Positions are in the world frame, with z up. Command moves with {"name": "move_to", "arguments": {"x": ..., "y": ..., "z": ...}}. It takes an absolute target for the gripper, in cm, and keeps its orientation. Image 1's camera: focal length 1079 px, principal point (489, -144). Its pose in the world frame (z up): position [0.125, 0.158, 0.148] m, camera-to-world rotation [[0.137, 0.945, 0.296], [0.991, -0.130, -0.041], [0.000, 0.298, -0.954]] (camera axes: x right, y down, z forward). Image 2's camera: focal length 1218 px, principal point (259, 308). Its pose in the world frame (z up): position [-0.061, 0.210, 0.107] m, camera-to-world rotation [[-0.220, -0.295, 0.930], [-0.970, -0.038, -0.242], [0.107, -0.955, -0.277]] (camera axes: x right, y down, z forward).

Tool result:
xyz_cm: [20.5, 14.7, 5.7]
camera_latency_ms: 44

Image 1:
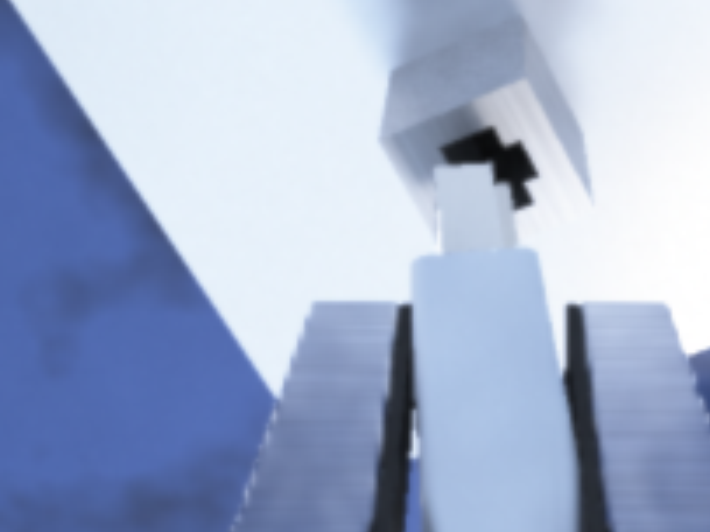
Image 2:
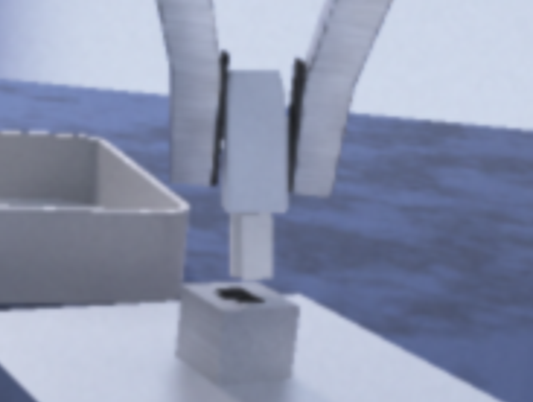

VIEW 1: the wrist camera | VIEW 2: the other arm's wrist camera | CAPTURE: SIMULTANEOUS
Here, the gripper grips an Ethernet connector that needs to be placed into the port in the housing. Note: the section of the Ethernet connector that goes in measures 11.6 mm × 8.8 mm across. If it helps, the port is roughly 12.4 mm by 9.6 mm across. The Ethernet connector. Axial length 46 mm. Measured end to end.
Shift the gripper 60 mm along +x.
{"name": "move_to", "arguments": {"x": 26.5, "y": 14.7, "z": 5.7}}
